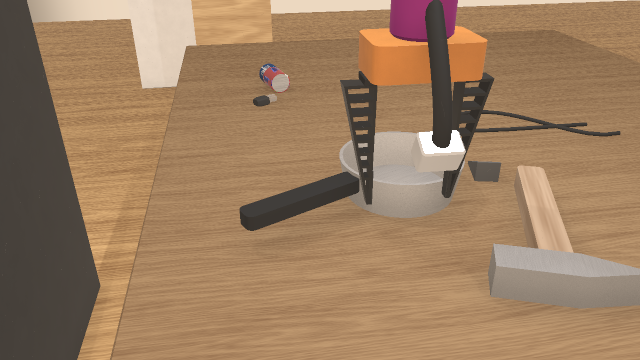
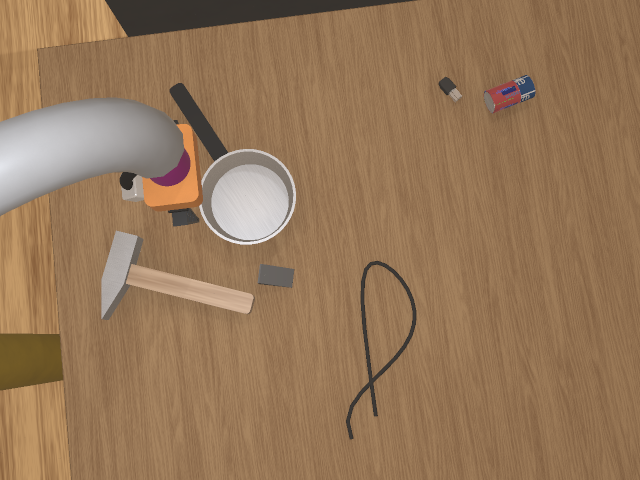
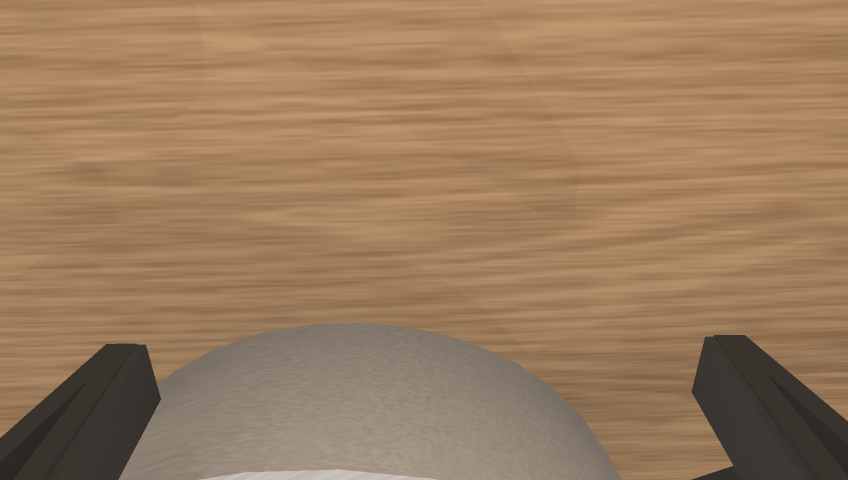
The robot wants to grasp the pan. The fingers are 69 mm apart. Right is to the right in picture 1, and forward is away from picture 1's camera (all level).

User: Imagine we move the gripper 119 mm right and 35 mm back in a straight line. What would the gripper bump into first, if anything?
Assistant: Nothing
